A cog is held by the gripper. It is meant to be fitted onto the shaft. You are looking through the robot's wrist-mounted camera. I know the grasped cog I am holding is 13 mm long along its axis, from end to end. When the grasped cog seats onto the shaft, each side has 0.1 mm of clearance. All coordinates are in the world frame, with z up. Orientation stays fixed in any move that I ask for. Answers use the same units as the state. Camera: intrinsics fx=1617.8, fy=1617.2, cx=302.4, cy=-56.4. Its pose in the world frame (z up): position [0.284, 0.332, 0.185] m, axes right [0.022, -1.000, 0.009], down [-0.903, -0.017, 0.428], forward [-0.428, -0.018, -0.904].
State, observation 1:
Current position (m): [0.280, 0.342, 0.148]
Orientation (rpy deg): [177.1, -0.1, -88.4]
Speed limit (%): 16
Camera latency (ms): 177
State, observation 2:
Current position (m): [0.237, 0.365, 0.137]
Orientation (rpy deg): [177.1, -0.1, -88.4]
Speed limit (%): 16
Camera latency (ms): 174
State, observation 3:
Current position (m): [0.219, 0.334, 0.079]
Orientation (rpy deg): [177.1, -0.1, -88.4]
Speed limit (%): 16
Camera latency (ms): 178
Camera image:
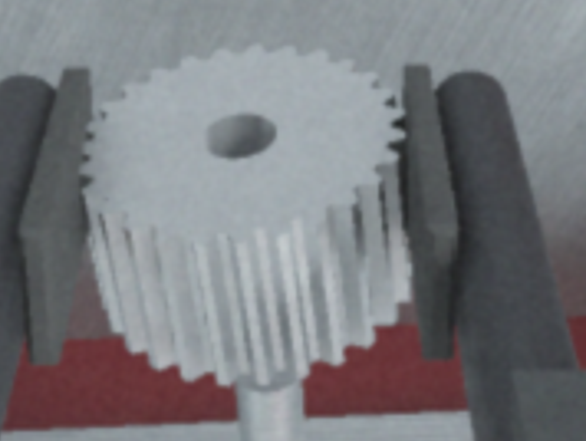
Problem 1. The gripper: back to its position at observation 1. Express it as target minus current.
[0.061, 0.008, 0.069]

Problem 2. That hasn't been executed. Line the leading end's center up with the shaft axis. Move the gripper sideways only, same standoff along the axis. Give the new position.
[0.219, 0.334, 0.079]
